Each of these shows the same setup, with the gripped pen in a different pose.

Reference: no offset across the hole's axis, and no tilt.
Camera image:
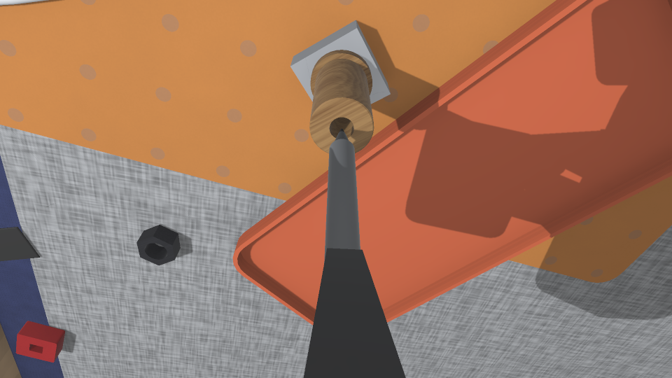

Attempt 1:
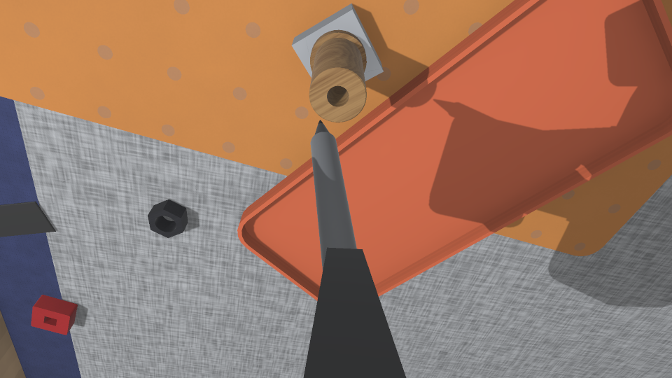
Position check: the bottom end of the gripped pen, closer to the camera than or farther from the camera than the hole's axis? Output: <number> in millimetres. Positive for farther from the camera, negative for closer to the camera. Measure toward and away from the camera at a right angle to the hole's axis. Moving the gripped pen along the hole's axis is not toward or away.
-0.3
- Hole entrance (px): (337, 96)
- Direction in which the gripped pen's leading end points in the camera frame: [-0.10, -0.60, 0.79]

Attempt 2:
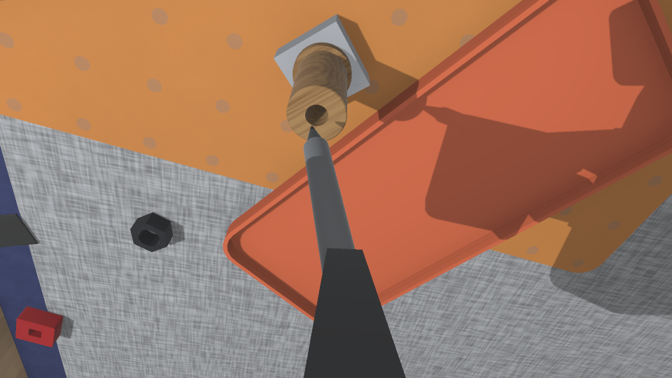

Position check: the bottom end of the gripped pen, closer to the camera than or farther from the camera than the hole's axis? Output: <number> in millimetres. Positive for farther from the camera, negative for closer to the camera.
-0.8
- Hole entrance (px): (316, 115)
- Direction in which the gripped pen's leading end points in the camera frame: [-0.14, -0.58, 0.80]

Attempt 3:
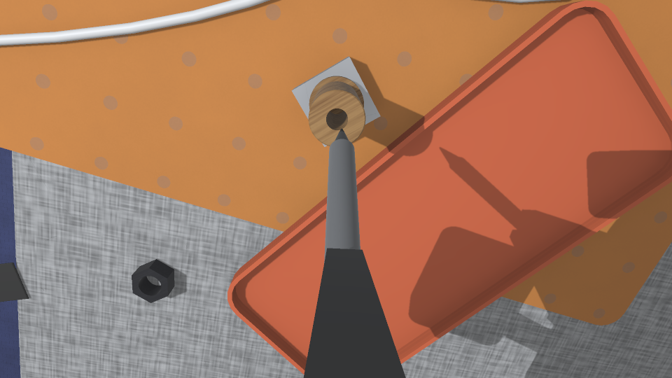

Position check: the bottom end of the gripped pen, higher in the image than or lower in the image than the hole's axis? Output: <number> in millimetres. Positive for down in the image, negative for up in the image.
0.3
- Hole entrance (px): (337, 119)
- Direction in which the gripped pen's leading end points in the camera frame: [0.01, -0.57, 0.82]

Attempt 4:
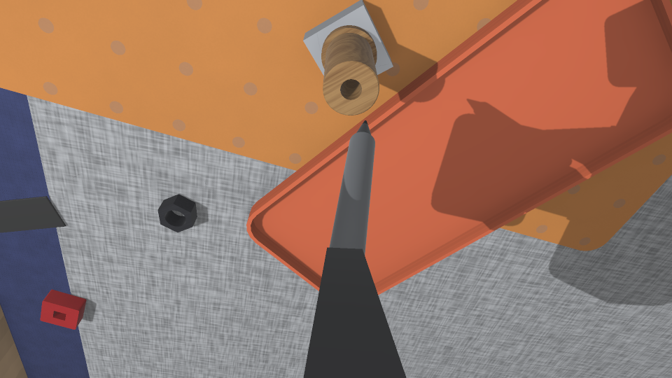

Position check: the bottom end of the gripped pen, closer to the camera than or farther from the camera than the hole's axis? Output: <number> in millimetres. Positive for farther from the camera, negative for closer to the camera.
0.8
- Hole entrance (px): (351, 89)
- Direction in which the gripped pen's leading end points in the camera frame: [0.12, -0.60, 0.79]

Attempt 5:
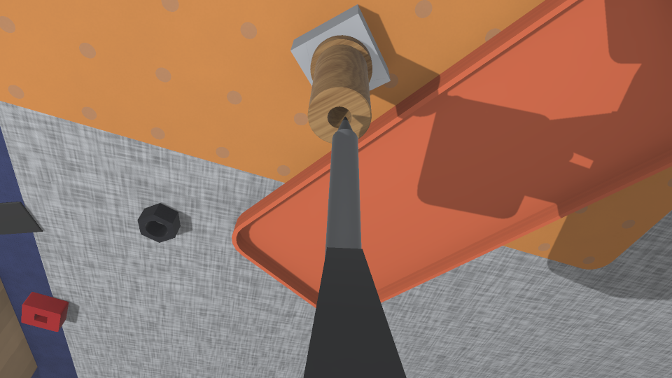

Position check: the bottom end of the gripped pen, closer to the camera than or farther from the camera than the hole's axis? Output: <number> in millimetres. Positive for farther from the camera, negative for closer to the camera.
-2.0
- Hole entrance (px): (339, 117)
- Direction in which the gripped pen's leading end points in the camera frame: [0.02, -0.62, 0.79]

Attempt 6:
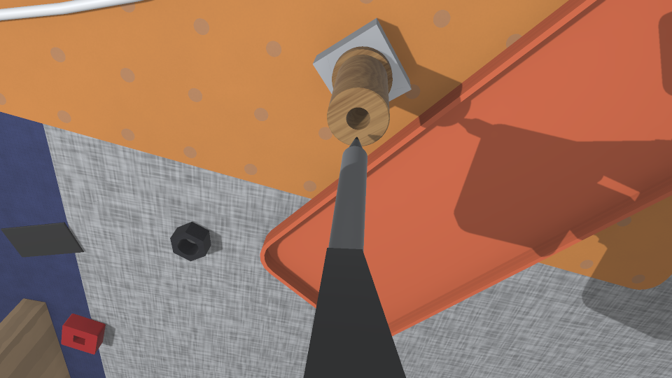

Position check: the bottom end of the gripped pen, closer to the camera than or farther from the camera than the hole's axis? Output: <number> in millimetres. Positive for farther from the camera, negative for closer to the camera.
4.3
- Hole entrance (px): (358, 118)
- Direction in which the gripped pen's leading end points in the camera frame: [0.08, -0.53, 0.84]

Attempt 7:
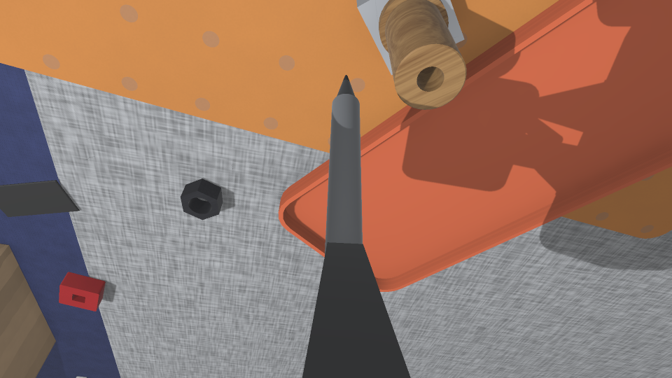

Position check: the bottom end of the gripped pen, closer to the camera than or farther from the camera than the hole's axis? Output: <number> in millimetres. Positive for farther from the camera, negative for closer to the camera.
-6.7
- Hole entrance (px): (430, 79)
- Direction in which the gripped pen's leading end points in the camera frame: [0.02, -0.76, 0.65]
